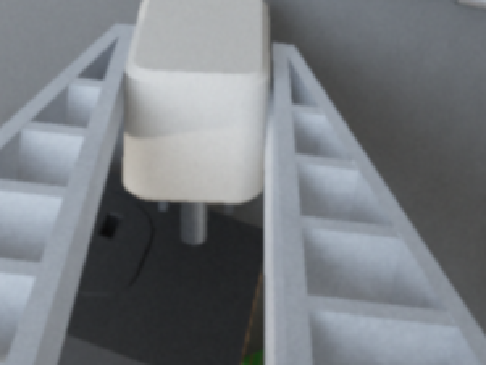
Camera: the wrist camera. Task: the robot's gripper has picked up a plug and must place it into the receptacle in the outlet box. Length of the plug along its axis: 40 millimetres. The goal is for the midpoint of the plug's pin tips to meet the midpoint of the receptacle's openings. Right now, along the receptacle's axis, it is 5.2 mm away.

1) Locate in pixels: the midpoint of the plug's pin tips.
(195, 220)
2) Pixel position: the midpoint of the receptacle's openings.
(71, 228)
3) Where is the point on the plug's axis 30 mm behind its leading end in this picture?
(200, 77)
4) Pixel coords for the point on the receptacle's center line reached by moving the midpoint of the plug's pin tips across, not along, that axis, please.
(78, 205)
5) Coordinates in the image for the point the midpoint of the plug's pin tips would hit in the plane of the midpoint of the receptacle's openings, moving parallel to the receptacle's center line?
(187, 242)
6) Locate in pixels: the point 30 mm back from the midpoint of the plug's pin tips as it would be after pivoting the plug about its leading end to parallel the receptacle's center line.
(242, 84)
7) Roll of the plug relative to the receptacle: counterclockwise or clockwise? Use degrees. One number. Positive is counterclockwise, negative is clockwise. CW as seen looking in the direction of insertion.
8
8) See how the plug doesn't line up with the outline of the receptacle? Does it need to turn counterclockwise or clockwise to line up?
clockwise
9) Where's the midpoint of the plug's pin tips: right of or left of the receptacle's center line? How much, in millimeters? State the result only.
right, 21.6 mm
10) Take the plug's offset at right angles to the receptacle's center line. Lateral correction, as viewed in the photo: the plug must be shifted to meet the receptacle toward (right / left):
Left
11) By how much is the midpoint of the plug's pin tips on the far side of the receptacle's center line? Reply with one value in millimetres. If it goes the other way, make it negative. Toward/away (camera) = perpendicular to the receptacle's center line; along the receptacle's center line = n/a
7.0
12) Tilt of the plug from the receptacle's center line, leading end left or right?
right
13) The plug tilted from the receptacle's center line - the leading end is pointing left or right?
right
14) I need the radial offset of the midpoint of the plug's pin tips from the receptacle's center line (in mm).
22.7 mm
